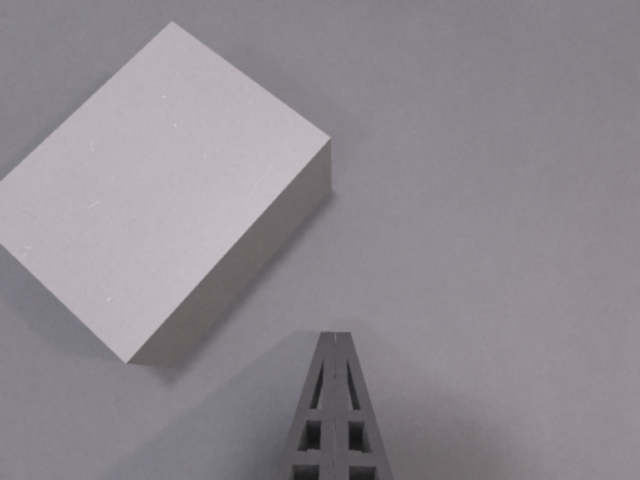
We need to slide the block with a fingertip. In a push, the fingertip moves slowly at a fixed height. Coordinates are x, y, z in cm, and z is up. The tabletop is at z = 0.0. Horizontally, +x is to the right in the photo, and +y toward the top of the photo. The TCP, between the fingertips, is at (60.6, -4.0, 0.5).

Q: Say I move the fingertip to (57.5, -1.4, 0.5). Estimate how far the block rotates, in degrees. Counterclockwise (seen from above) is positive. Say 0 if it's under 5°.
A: 0
